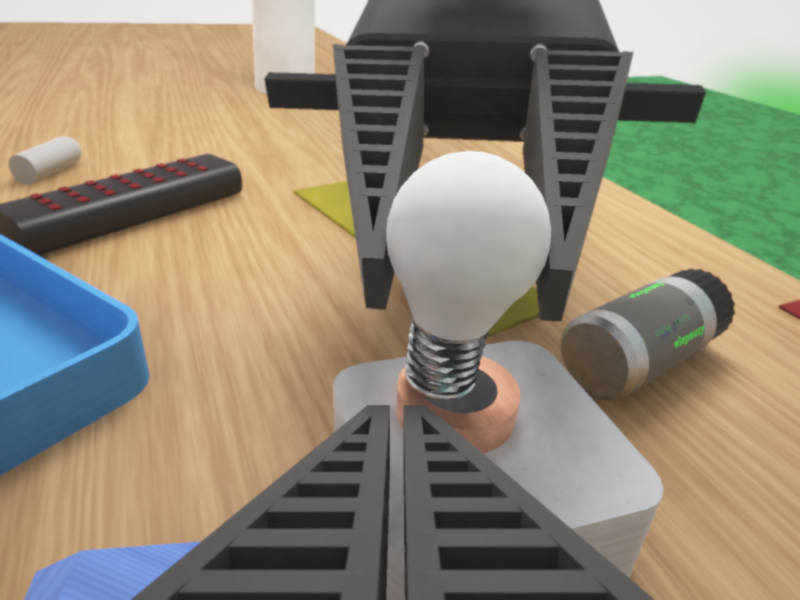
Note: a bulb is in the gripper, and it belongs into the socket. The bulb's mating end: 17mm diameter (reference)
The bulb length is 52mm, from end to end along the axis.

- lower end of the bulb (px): (439, 376)
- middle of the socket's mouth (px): (458, 386)
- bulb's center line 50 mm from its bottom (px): (479, 170)
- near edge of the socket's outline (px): (456, 412)
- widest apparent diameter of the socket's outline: 78 px
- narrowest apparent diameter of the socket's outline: 49 px
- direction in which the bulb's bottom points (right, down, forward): [-0.11, 0.83, 0.55]
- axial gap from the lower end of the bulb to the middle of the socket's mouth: 1.1 mm
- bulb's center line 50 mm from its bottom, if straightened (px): (462, 165)
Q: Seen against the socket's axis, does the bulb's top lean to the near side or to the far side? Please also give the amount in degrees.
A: near side, 1.7°
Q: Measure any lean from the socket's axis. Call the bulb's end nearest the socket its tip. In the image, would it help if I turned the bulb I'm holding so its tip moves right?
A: Yes
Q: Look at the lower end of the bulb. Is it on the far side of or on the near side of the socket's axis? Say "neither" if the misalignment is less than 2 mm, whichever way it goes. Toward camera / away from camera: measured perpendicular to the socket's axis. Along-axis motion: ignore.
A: neither
